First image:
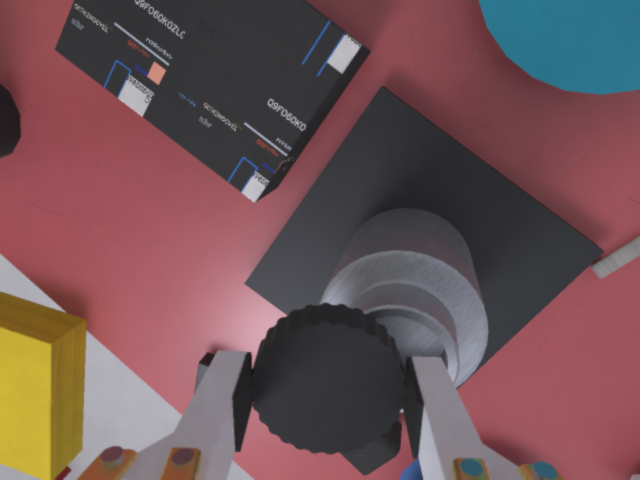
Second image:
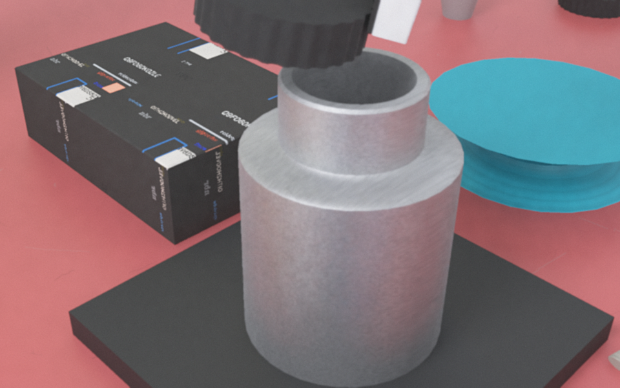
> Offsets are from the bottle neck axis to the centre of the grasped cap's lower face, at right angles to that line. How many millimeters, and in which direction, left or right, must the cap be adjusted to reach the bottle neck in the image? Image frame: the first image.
21.2 mm, right
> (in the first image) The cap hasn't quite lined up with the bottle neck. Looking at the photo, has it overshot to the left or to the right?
It has overshot to the left.
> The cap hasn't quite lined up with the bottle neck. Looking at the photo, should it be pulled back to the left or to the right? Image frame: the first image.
It should be pulled back to the right.
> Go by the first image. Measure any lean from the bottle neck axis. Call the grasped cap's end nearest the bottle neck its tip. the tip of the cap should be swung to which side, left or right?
right
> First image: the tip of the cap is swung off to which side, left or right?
left
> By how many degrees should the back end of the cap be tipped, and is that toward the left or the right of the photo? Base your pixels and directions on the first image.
11°, toward the left.
